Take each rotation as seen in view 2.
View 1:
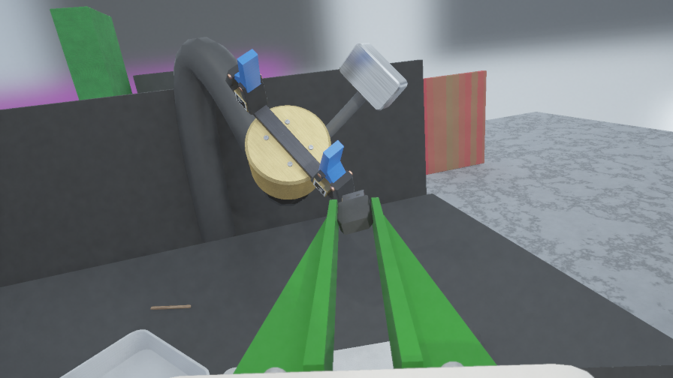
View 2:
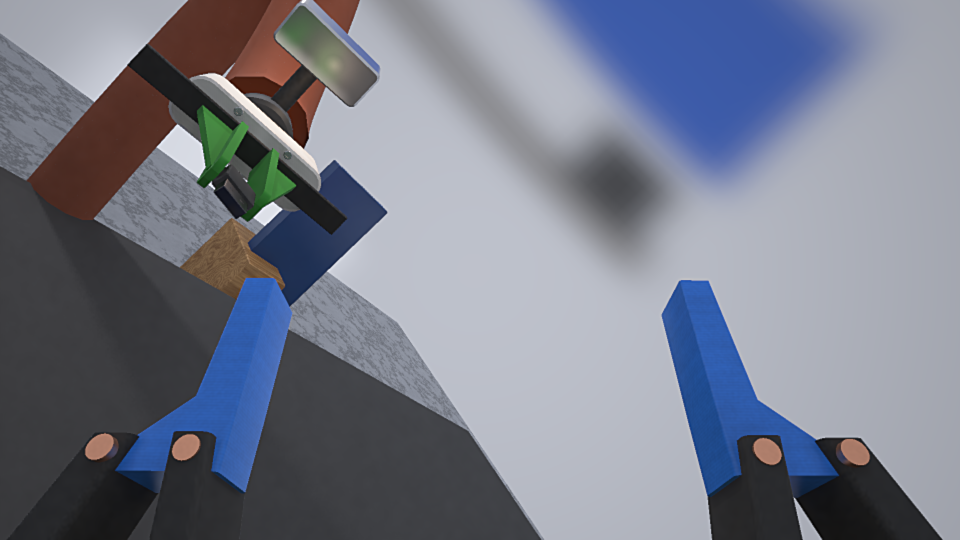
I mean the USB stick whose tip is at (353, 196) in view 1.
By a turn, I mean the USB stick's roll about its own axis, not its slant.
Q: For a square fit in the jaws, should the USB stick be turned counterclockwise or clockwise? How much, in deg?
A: Counterclockwise, 13.6 deg

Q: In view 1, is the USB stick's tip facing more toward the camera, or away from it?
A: Away

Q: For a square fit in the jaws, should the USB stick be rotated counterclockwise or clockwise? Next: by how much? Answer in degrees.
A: Counterclockwise, 13.6 deg
